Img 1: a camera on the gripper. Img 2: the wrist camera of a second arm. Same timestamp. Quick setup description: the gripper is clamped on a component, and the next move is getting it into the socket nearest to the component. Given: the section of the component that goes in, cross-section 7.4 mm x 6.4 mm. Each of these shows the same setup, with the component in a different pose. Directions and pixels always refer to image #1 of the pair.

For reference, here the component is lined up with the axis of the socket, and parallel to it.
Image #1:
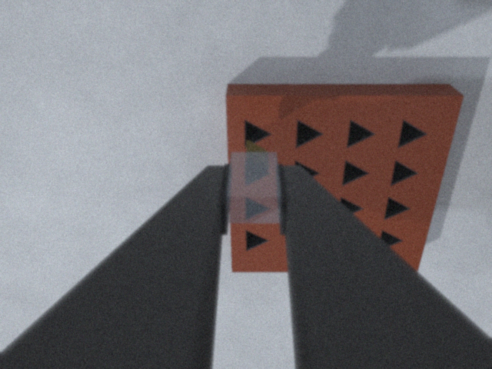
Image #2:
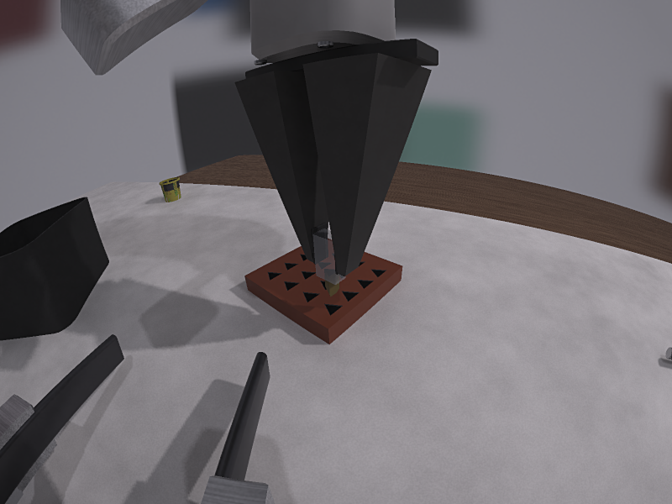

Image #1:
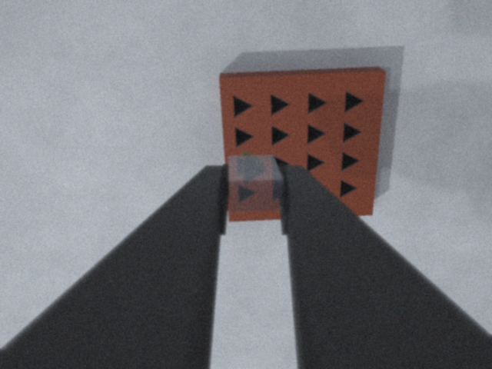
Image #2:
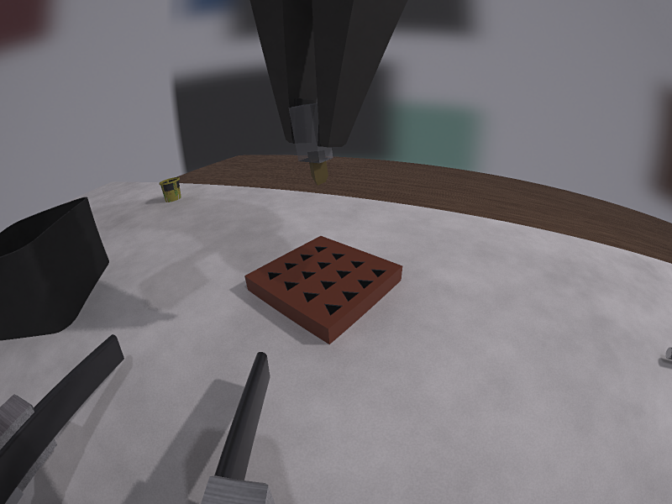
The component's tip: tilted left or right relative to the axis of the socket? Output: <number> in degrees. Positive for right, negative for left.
-2

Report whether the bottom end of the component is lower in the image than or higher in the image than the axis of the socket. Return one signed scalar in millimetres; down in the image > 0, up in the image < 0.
-1.4
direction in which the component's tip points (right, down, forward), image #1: [-0.06, -0.31, 0.95]
